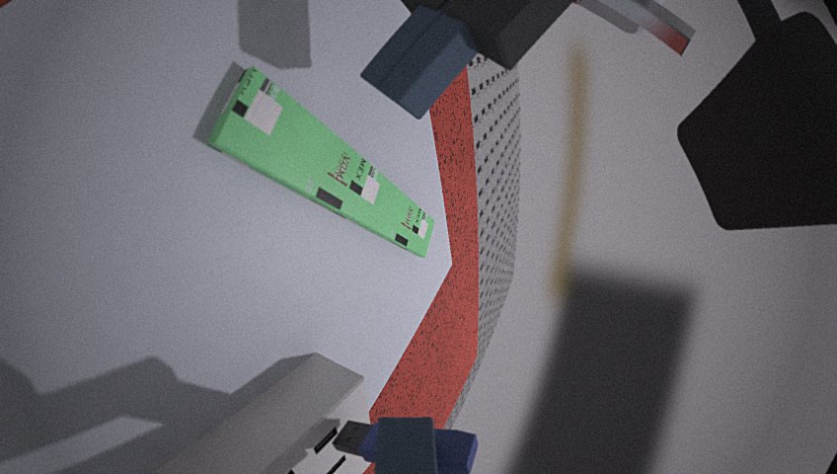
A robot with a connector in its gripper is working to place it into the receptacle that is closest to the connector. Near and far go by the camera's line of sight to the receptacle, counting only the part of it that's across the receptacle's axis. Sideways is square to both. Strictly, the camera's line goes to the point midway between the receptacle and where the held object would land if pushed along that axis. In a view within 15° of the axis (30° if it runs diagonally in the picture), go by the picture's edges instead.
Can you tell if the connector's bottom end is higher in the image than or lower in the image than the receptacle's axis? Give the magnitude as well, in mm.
higher, 5.1 mm
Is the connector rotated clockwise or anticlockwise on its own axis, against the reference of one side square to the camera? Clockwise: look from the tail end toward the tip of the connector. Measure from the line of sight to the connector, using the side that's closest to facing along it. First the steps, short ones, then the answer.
Across its tip, its midline runs from [333, 446] to [350, 423]
Square to the camera, that would run from [338, 450] to [345, 419]
So it's rolled about 32° clockwise
So: clockwise
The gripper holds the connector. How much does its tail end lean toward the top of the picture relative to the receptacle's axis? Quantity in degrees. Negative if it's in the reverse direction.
14
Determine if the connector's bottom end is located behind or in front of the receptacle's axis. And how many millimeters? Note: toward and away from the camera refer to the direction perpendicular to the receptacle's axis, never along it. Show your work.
Tip at [342, 434], receptacle at [326, 440]
Gap along the axis ≈ 3.7 mm
Pushed straight in, it lands at [334, 430]
Its miss has a component of 0.8 px away from the viewer
Scale that way ≈ 1.27 px/mm
Offset = 0.8 / 1.27 = 0.6 mm
So: behind, 0.6 mm
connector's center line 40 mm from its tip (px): [450, 452]
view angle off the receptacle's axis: 63°
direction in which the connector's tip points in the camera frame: [-0.89, 0.17, 0.42]
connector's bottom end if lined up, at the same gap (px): [334, 445]
